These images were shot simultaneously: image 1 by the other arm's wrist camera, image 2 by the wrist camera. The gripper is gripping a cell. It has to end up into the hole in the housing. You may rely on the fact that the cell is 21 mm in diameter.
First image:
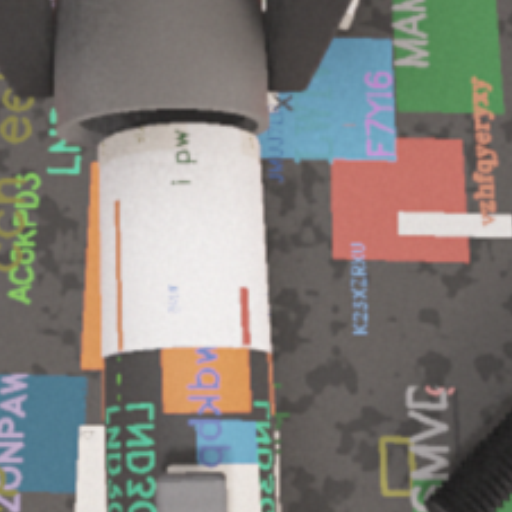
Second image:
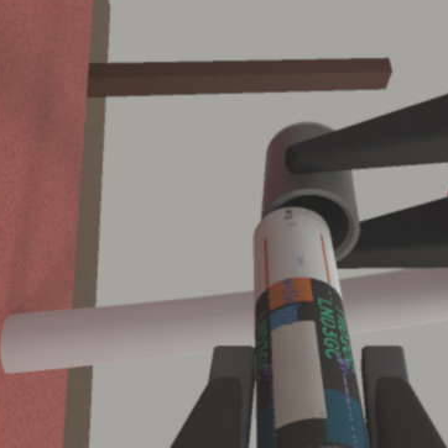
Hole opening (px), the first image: (162, 130)
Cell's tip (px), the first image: (178, 143)
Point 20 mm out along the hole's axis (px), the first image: (168, 287)
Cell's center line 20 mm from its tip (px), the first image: (184, 295)
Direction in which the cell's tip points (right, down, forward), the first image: [-0.03, -0.95, 0.30]
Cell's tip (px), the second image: (291, 237)
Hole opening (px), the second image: (309, 230)
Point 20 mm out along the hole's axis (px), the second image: (311, 280)
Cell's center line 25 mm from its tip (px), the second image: (298, 302)
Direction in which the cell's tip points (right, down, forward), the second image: [-0.09, -0.52, 0.85]
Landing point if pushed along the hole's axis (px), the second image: (291, 235)
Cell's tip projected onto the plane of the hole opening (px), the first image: (178, 137)
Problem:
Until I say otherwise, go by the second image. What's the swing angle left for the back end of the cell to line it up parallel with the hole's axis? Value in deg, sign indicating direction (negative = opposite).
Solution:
3.9
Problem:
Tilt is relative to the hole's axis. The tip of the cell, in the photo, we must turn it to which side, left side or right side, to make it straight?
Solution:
right
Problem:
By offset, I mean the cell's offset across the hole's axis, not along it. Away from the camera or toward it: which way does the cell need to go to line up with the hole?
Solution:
toward
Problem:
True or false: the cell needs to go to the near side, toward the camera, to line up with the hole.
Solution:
True
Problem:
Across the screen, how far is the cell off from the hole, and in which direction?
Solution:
5.1 mm to the left
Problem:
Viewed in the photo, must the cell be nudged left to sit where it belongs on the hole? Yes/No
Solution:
No
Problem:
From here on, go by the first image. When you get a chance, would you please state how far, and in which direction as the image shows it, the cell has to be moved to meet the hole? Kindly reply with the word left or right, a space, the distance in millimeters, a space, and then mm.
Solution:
left 2.0 mm
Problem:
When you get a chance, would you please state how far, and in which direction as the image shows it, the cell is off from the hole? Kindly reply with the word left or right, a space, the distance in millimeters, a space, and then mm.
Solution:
right 2.0 mm
